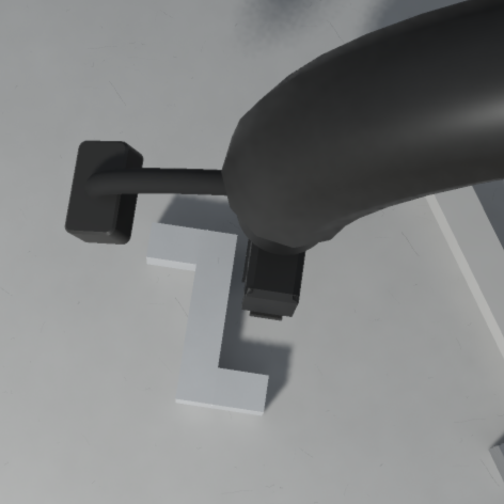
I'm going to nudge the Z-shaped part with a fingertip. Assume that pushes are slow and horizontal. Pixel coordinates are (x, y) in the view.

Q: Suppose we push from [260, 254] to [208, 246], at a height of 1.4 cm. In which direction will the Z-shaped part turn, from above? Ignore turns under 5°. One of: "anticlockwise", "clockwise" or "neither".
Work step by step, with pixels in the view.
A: In the view, it goes mostly left.
The center of mass is at [206, 318].
The push's line passes above the center of mass.
Pushing left, above the center of mass, turns it counterclockwise.
Answer: anticlockwise
